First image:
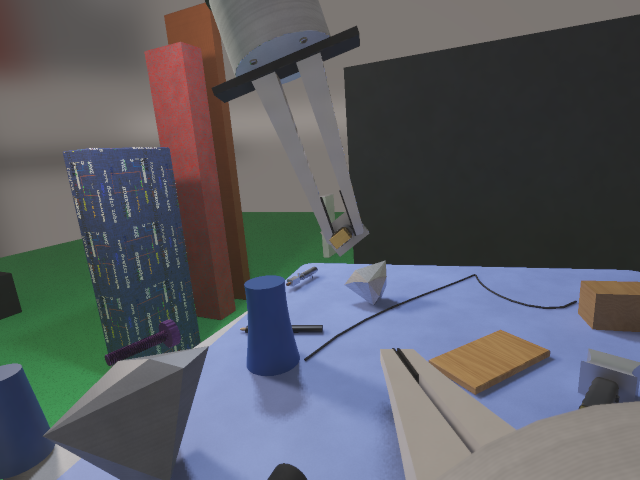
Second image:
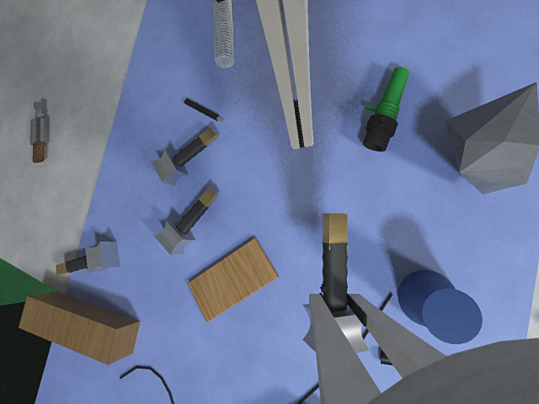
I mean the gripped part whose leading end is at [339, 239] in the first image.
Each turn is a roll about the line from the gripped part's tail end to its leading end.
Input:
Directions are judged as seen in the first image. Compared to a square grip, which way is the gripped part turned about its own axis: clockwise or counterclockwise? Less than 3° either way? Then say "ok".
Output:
Counterclockwise
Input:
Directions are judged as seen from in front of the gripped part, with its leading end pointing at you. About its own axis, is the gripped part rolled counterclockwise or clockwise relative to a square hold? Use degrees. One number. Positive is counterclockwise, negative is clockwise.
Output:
20
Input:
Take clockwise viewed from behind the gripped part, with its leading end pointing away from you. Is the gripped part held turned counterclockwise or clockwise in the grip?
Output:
Clockwise
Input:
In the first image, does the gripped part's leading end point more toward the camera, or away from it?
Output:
Toward
